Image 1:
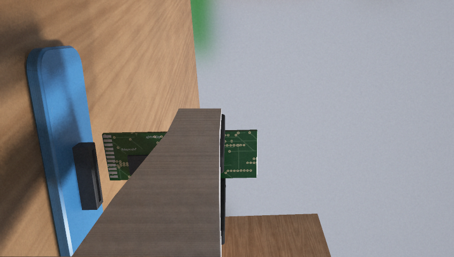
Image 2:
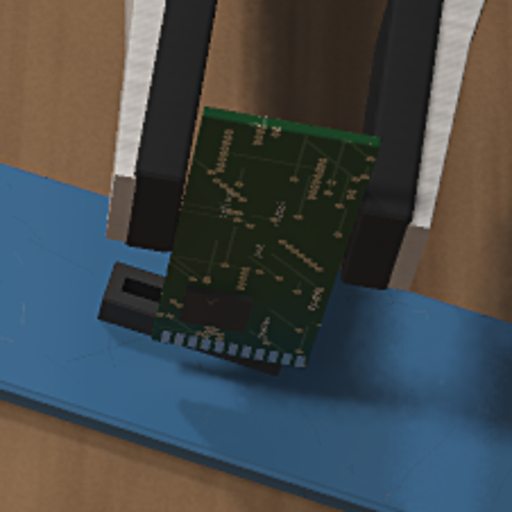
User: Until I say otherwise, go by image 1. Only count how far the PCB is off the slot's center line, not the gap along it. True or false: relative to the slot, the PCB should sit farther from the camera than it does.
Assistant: False
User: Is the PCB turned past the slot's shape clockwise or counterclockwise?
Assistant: counterclockwise
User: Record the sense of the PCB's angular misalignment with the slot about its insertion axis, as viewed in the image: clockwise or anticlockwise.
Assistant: anticlockwise
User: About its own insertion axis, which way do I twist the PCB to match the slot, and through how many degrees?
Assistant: Clockwise, through 8 degrees.
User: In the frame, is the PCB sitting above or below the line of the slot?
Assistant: Above
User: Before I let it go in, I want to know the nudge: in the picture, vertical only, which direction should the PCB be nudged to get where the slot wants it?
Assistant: Down
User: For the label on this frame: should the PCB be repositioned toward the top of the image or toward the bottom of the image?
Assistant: Bottom
